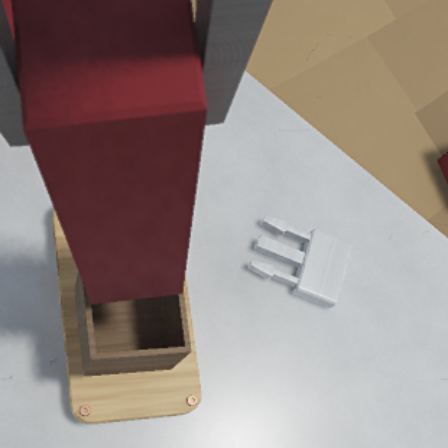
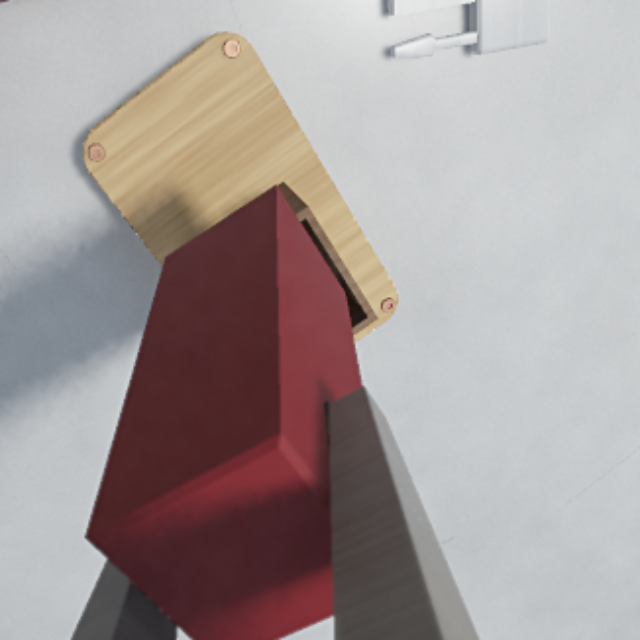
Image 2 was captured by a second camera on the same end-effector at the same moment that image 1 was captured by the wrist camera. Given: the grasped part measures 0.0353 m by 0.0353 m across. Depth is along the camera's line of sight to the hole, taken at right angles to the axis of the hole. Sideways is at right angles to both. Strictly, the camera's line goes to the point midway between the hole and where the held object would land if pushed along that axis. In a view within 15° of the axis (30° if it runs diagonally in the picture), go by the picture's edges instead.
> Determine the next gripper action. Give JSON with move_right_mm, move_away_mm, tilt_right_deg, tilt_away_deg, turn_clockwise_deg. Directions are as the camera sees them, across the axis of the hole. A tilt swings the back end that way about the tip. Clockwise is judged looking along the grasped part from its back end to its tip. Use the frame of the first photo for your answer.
{"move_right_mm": 9.8, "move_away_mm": -13.8, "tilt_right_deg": 10, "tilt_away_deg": 6, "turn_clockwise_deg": 0}
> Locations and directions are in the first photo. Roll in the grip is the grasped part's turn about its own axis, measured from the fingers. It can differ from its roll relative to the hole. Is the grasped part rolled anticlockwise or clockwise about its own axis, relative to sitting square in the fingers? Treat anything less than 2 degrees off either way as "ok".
ok
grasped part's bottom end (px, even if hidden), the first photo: (132, 256)
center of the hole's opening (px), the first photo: (136, 305)
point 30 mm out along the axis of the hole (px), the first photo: (150, 280)
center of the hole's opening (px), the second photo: (286, 305)
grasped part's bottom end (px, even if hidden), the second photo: (256, 273)
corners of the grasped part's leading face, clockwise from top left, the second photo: (172, 256), (274, 189), (339, 289), (240, 347)
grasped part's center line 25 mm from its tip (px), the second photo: (255, 312)
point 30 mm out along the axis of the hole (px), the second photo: (308, 342)
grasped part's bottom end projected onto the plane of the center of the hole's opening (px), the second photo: (250, 263)
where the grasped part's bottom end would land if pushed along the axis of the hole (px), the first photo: (128, 266)
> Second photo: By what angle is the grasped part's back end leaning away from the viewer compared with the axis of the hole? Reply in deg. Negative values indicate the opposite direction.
1
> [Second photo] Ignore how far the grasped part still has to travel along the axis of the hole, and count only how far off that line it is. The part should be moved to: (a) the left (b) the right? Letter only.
b
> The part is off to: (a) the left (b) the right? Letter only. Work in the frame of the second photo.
a
